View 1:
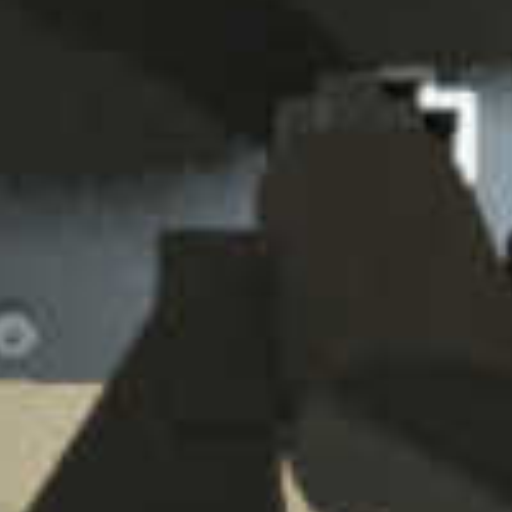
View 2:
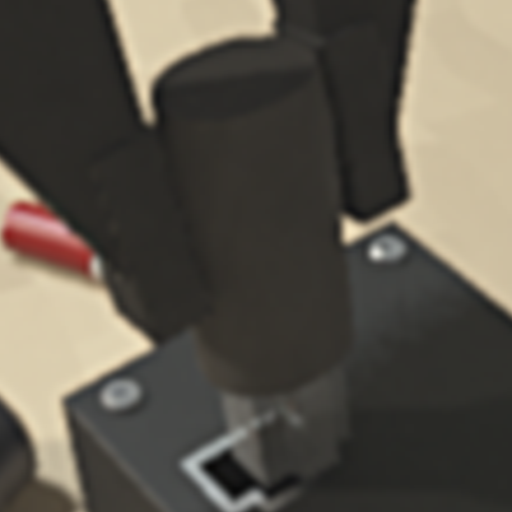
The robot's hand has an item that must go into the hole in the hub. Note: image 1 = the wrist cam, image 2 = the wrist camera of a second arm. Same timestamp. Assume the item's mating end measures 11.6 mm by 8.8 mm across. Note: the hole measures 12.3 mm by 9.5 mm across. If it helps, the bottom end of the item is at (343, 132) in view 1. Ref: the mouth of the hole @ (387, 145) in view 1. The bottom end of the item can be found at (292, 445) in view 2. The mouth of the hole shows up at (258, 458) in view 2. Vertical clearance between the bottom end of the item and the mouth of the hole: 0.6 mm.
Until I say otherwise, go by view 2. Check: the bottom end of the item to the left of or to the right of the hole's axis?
Right

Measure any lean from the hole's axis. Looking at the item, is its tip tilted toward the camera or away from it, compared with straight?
toward

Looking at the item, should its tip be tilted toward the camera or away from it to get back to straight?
away

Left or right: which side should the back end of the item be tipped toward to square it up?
Right

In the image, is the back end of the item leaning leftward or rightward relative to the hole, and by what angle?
Leftward, 5°
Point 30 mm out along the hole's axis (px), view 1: (423, 278)
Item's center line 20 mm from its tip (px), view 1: (369, 235)
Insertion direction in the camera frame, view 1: [0.08, -0.19, 0.98]
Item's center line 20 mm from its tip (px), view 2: (271, 313)
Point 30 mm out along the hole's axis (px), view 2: (245, 259)
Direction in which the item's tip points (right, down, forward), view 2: [0.12, 0.65, 0.75]
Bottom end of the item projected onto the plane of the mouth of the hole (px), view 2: (292, 449)
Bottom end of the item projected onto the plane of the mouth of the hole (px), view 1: (343, 130)
